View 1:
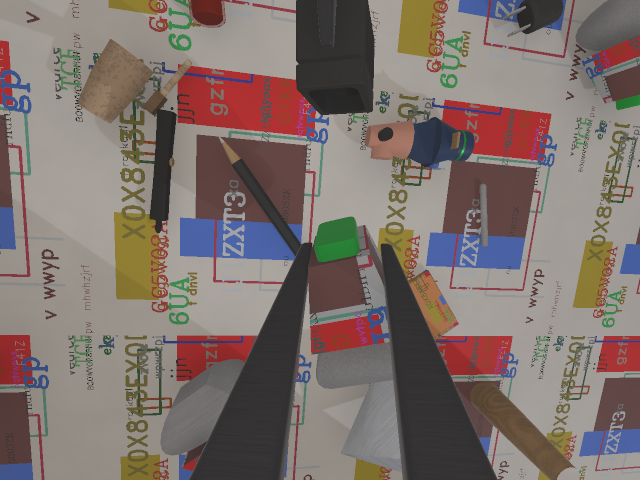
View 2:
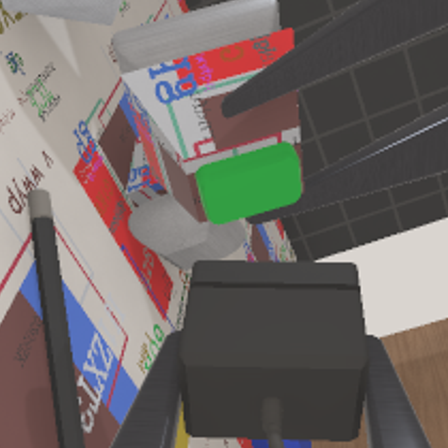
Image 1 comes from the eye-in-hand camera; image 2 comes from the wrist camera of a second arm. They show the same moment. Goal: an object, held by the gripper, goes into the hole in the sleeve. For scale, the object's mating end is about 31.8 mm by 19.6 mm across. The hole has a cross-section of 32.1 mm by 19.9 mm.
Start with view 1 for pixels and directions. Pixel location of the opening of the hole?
(338, 101)
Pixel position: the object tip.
(335, 230)
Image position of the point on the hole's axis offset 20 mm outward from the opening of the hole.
(338, 149)
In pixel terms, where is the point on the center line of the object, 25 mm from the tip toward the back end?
(347, 275)
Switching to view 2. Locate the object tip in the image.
(253, 192)
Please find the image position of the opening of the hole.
(274, 303)
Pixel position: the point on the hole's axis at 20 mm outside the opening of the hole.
(275, 255)
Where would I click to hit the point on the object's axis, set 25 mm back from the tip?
(232, 143)
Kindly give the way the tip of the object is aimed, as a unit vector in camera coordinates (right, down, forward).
[0.27, 0.77, -0.58]
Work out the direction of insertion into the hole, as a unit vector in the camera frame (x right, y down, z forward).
[-0.04, 0.66, -0.75]
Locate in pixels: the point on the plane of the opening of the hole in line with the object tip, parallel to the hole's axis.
(245, 310)
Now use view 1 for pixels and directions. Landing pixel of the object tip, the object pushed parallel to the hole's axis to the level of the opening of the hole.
(336, 106)
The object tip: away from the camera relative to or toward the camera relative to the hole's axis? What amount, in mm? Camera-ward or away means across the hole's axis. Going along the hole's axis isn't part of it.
7.3 mm away
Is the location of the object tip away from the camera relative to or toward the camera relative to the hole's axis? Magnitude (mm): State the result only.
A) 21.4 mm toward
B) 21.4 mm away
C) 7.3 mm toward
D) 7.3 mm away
D
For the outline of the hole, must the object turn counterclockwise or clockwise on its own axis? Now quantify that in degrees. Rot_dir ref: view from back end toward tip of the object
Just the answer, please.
7.9° counterclockwise
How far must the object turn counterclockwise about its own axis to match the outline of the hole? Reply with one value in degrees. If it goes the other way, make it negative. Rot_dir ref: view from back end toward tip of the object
7.9
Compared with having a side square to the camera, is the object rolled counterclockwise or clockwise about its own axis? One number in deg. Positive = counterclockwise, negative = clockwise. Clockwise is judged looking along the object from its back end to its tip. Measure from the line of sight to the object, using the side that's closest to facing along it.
7.2
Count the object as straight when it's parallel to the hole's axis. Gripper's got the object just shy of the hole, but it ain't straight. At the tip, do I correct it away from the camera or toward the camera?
Away
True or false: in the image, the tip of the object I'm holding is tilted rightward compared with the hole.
False
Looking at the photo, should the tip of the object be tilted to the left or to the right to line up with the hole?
To the right.
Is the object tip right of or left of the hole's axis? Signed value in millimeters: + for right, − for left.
-0.8
